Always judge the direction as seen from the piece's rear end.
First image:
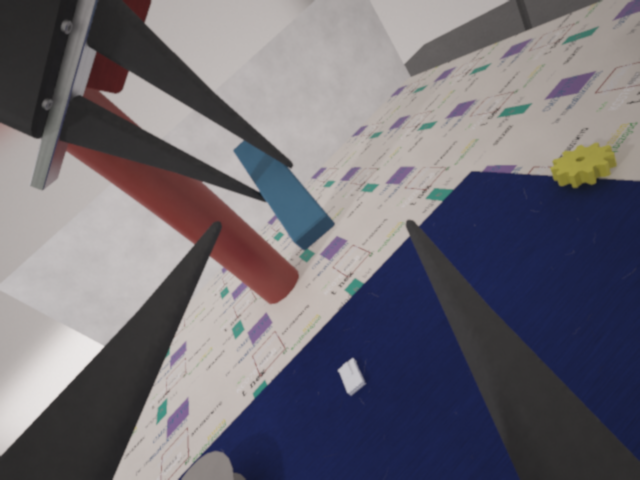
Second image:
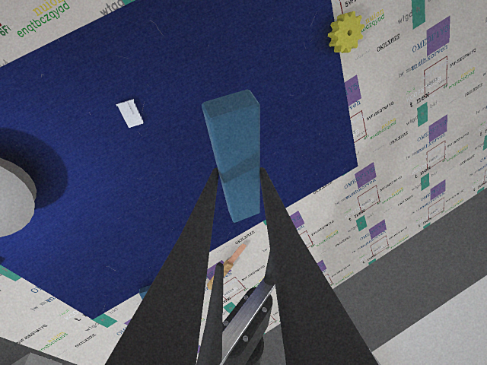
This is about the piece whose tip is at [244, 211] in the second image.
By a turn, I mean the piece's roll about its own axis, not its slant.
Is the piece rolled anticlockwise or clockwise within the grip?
Anticlockwise
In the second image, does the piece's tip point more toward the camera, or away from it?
Away
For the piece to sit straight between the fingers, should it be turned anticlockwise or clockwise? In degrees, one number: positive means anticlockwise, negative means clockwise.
-20
